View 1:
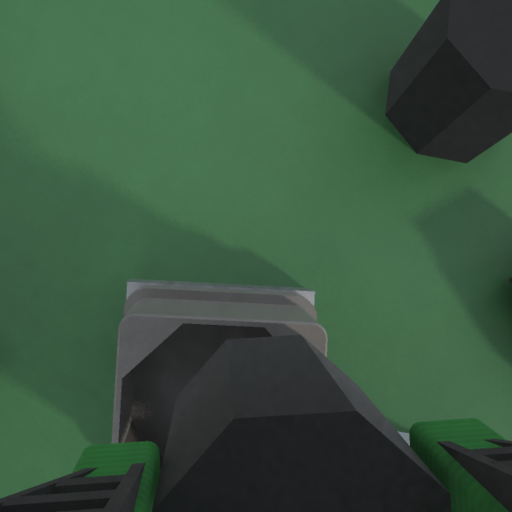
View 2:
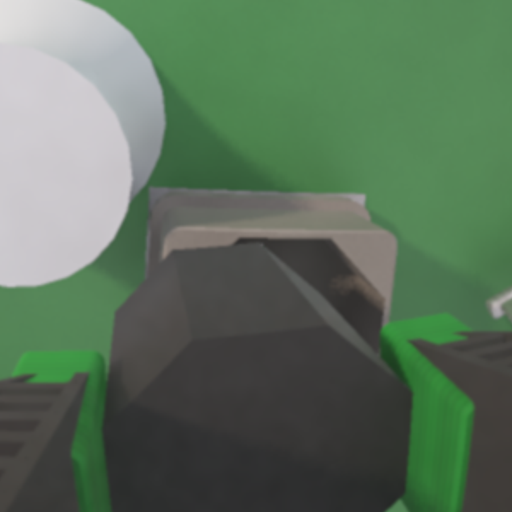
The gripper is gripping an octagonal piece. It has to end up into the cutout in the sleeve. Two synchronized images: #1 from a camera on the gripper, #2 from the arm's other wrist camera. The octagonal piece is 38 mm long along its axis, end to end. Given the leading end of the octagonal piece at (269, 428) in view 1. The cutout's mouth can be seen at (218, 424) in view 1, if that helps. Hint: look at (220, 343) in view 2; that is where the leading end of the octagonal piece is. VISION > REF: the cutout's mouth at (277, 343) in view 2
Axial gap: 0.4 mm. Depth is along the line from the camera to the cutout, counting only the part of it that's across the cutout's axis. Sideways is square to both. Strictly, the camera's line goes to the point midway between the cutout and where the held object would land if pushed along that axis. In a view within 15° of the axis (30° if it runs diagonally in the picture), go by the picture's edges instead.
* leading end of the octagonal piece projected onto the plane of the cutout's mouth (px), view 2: (220, 342)
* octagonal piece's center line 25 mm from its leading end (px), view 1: (289, 503)

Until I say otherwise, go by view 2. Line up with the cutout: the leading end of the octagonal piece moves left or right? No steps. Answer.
right

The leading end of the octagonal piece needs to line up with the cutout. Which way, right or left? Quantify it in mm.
right, 8.2 mm
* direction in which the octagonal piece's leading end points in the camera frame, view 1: [0.00, 0.04, 1.00]

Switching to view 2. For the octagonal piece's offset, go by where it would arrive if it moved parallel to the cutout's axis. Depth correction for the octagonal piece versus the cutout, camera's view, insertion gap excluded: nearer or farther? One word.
farther

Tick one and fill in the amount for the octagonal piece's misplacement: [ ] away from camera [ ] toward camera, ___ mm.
Toward camera, 3.9 mm
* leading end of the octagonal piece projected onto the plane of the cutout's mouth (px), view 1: (269, 427)
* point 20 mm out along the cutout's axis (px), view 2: (305, 397)
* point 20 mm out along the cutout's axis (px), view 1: (221, 479)
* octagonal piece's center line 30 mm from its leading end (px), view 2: (252, 436)

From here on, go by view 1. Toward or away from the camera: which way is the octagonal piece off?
Away from the camera

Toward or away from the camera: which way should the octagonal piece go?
Toward the camera
